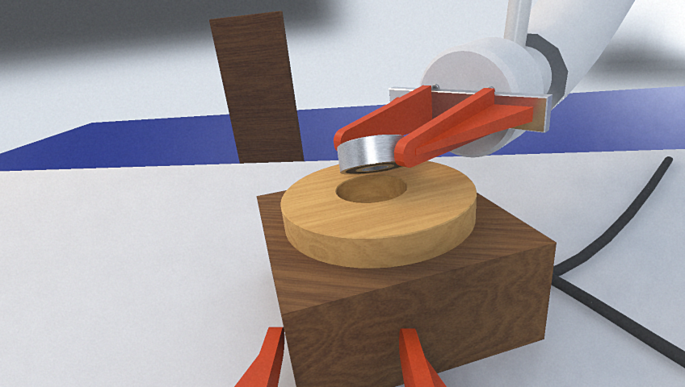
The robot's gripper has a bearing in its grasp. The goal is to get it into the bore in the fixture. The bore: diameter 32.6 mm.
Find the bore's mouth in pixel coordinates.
[371, 187]

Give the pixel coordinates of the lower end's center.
[374, 168]

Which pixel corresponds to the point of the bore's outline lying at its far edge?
[370, 174]

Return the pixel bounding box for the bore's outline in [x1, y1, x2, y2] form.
[336, 174, 406, 202]

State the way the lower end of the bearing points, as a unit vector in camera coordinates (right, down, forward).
[0.12, 0.99, -0.08]

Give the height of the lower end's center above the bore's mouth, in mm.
8

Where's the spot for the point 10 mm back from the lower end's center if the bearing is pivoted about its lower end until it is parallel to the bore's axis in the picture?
[373, 147]

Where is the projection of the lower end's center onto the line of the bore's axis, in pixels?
[369, 170]

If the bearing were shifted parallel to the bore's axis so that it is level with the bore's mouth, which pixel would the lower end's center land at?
[376, 185]

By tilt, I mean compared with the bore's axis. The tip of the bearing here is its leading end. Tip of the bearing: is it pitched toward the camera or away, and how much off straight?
Toward, 28.1°

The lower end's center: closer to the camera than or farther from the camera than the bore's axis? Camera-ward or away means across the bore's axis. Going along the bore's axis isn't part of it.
farther

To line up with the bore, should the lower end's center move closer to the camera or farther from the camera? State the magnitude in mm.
2 mm closer

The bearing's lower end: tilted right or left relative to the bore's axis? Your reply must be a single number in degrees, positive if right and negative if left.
3.1

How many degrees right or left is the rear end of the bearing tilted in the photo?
3.1° left.

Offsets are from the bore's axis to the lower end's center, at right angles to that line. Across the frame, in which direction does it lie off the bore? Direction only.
right

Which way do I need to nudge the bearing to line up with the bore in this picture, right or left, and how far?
Left, 2 mm
